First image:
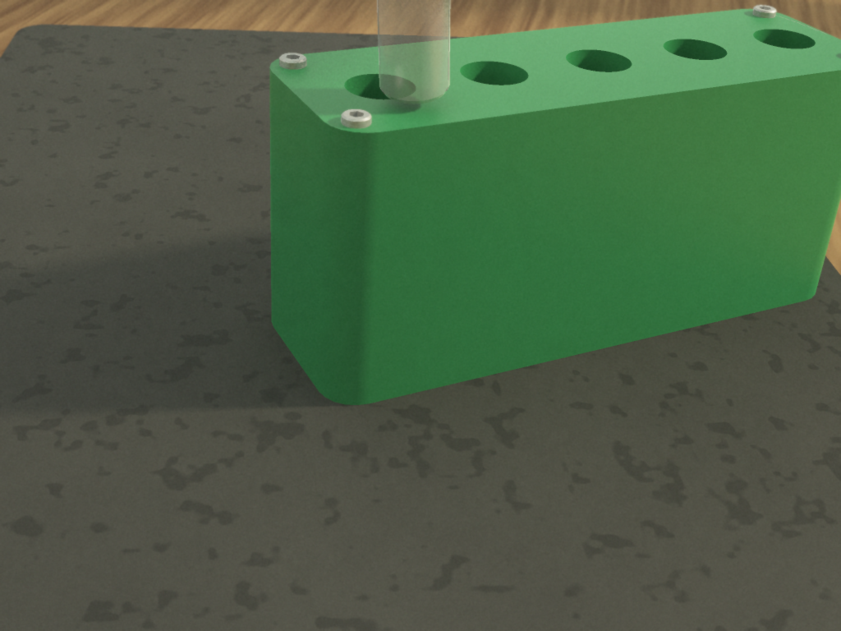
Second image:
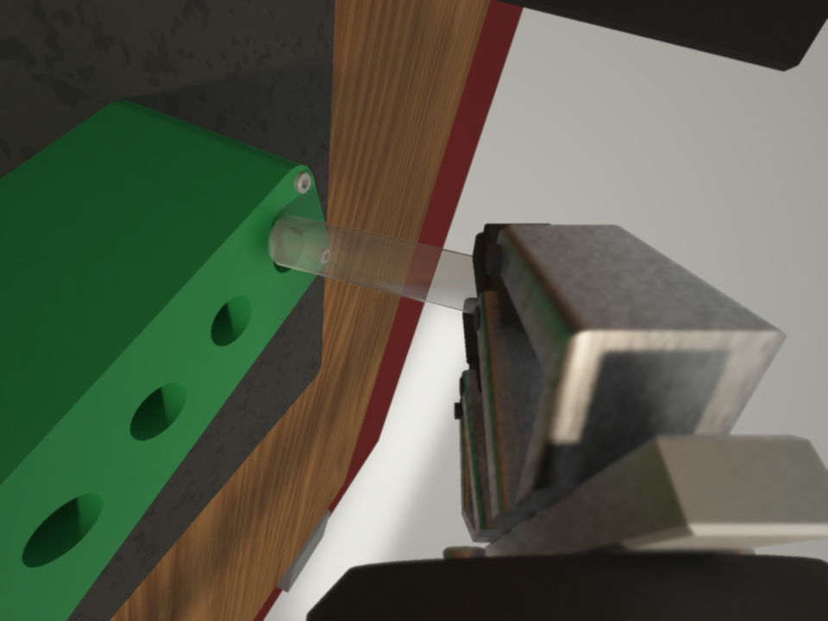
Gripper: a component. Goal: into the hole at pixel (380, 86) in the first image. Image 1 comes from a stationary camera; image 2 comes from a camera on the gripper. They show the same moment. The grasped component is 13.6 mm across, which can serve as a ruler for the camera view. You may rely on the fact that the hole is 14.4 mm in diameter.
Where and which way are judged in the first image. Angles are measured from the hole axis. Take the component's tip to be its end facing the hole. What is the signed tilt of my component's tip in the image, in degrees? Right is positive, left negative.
3.7°

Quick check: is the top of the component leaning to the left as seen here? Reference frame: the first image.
Yes.

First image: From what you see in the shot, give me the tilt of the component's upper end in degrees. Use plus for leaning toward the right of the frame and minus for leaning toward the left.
-3.7°

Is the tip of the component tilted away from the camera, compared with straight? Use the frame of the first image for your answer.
Yes

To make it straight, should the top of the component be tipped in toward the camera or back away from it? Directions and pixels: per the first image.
It should be tipped 7.5 degrees back away from the camera.

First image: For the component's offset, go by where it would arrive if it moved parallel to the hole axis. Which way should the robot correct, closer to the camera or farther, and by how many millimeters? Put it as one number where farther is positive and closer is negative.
+7 mm

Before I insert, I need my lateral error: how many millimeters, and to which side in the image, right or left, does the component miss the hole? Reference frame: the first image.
7 mm, right

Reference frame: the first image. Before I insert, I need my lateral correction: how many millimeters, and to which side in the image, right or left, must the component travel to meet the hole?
7 mm, left
